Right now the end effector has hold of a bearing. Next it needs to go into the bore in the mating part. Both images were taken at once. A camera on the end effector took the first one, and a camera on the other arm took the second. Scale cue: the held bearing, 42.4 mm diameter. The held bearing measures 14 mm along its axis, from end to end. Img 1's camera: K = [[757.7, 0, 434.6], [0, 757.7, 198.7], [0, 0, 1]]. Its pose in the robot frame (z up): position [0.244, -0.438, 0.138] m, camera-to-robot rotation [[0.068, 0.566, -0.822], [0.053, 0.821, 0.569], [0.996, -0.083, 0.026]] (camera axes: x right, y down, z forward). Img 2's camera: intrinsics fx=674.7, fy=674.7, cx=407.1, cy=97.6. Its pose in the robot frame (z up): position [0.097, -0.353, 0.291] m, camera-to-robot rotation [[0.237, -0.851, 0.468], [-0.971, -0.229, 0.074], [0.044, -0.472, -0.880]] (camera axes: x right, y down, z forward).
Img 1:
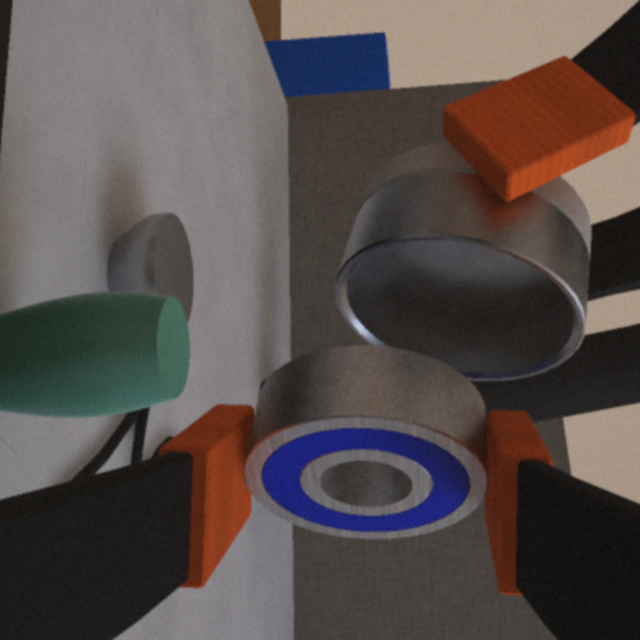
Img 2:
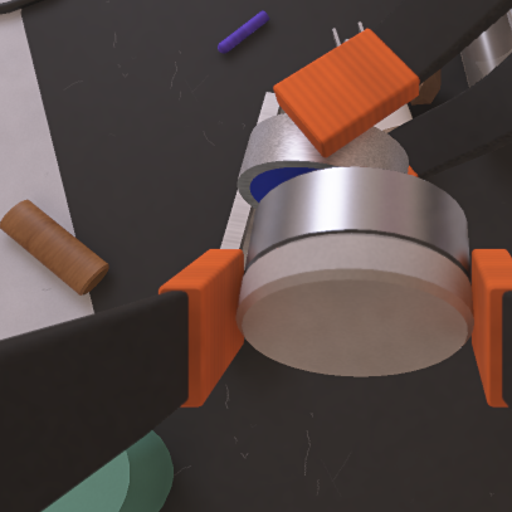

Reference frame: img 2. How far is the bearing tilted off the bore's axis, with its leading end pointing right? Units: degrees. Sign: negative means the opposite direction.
-5

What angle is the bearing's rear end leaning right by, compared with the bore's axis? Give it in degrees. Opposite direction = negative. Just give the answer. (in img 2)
5

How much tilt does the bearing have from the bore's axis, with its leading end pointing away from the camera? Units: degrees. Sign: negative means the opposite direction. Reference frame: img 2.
10

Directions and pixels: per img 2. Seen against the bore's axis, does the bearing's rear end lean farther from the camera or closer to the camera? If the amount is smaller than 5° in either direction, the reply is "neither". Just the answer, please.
Closer

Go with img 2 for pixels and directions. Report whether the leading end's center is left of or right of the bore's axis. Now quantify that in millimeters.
Left, 10.2 mm

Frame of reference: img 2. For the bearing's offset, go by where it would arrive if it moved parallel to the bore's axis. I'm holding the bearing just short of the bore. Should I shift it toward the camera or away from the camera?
I should shift it toward the camera.
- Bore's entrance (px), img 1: (457, 317)
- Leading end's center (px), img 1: (372, 415)
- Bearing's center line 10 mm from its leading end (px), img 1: (367, 465)
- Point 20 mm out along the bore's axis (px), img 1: (438, 415)
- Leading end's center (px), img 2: (320, 200)
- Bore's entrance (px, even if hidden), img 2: (361, 229)
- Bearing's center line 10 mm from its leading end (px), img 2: (327, 166)
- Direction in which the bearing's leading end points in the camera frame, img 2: [-0.12, 0.83, -0.55]
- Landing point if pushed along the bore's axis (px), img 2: (314, 259)
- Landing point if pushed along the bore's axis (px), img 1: (391, 339)
